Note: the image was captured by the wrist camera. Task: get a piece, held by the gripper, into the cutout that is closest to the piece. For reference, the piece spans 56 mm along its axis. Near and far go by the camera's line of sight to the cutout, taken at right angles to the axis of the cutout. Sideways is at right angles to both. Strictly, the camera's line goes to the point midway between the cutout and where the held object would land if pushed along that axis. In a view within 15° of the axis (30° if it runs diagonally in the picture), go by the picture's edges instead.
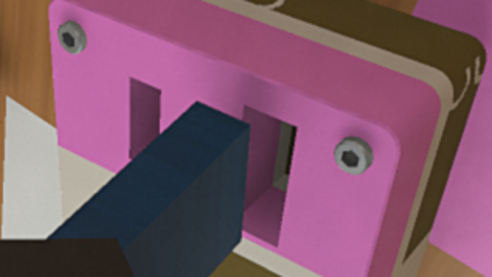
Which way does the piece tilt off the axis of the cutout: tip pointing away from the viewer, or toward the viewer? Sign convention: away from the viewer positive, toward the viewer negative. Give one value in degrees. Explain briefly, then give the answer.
Tip at x=220, y=174
10 mm back along its center line: x=177, y=218
If it were straight, that would be at x=177, y=212
The difference has a component of 4.2 px away from the viewer
At about 4.83 px/mm, that's 4.2 / 4.83 = 0.9 mm
Its tail end leans asin(0.9 / 10) = 5° that way, so its tip points toward the viewer
Final answer: -5

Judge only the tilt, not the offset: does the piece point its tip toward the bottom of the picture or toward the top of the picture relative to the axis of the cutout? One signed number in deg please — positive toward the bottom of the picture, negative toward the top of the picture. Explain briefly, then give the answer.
Tip at x=220, y=174
10 mm back along its center line: x=177, y=218
If it were straight, that would be at x=177, y=212
The difference has a component of 4.1 px toward the bottom of the picture
At about 7.66 px/mm, that's 4.1 / 7.66 = 0.5 mm
Its tail end leans asin(0.5 / 10) = 3° that way, so its tip points toward the top of the picture
Final answer: -3

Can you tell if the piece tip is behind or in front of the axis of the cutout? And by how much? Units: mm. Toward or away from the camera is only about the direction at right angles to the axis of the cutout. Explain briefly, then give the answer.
Tip at x=220, y=174, cutout at x=261, y=179
Gap along the axis ≈ 7.7 mm
Pushed straight in, it lands at x=250, y=147
Its miss has a component of 13.4 px toward the viewer
Scale that way ≈ 5.06 px/mm
Offset = 13.4 / 5.06 = 2.6 mm
Final answer: in front, 2.6 mm

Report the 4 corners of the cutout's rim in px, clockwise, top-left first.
x=243, y=104, x=297, y=126, x=277, y=247, x=230, y=224

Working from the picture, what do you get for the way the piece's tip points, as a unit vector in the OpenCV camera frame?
[0.62, -0.63, 0.47]

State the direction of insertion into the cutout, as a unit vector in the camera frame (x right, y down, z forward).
[0.63, -0.56, 0.55]

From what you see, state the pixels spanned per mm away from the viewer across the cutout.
5.0

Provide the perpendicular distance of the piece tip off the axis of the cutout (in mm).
5.1 mm
